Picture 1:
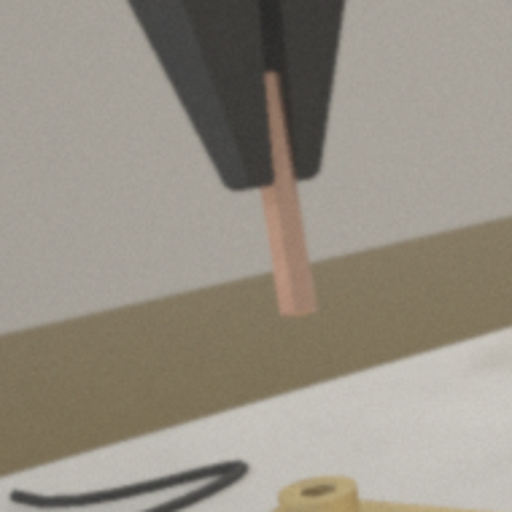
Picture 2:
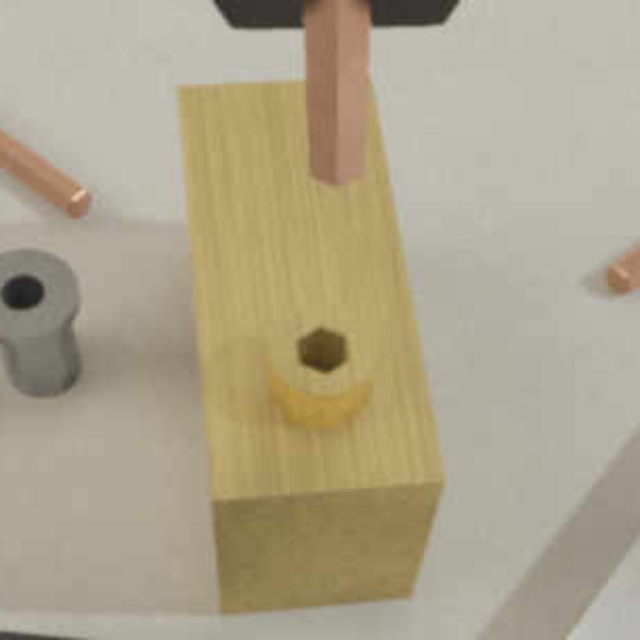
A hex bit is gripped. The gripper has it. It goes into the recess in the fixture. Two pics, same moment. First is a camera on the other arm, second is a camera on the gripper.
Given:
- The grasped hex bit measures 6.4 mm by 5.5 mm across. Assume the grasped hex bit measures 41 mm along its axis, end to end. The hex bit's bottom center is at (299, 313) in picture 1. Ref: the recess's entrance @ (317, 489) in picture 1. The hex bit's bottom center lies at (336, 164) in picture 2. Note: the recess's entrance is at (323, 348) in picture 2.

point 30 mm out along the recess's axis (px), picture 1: (296, 319)
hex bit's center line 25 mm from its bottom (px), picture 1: (275, 166)
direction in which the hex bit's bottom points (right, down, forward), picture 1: [0.16, 0.99, 0.03]
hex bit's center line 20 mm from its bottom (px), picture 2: (336, 17)
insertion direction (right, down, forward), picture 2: [-0.06, 0.45, 0.89]
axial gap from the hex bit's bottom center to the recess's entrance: 31.1 mm
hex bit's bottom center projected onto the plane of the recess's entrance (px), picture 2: (322, 342)
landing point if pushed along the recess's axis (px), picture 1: (321, 489)
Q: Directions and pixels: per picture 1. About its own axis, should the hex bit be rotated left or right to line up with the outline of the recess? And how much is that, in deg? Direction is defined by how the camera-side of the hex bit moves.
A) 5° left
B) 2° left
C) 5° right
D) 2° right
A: C
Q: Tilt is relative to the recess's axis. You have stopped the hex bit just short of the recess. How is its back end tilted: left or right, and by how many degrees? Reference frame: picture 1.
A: Left, 2°
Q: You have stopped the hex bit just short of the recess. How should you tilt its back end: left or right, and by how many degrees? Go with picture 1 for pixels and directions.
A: Right, 2°
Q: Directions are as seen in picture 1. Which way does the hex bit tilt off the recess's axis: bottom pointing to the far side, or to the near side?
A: near side
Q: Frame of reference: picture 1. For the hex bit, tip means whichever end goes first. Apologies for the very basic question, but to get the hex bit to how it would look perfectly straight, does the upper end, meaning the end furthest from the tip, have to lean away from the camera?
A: No
